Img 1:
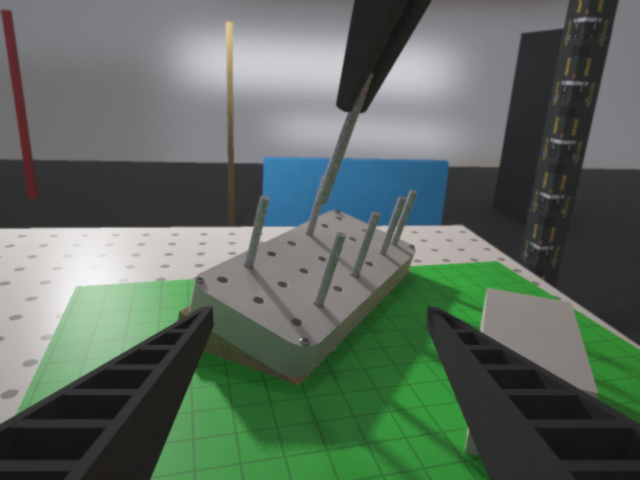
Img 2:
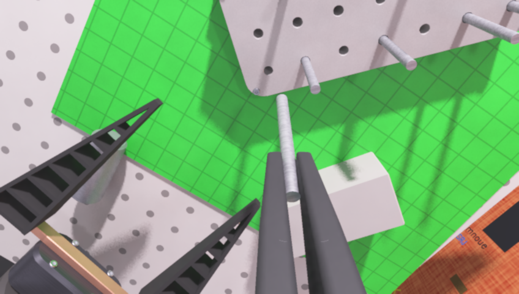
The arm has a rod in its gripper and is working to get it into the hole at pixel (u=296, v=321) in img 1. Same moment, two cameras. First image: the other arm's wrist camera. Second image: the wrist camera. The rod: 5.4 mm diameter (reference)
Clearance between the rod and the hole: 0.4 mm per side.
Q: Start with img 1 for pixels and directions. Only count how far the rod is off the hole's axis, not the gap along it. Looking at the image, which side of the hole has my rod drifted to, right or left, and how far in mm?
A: Left, 5.4 mm
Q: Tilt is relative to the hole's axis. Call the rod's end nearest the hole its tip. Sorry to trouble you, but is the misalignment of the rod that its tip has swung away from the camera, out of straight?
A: Yes
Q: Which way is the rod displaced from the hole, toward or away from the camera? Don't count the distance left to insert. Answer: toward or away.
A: away
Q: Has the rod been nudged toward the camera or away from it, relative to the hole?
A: Away from it
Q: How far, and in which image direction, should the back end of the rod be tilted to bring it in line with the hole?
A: 3° to the left
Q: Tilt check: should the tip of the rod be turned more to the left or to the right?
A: right
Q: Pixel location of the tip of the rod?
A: [321, 201]
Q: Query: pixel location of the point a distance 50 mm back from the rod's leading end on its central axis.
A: [356, 103]
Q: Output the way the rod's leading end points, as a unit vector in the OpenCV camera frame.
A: [-0.31, 0.83, 0.46]
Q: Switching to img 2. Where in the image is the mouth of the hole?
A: [268, 70]
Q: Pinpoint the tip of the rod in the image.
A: [281, 99]
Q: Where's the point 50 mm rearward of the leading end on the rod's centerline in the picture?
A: [289, 167]
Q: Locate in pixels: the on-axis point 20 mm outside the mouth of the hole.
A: [269, 82]
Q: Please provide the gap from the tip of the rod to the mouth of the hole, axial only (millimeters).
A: 65.0 mm
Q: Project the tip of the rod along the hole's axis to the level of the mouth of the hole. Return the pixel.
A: [275, 55]
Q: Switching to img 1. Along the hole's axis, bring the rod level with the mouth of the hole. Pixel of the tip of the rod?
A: [290, 309]
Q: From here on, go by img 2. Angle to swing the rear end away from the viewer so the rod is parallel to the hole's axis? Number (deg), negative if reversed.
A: -4
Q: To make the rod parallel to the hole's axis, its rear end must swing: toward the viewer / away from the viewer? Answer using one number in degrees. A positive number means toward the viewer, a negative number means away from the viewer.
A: 4
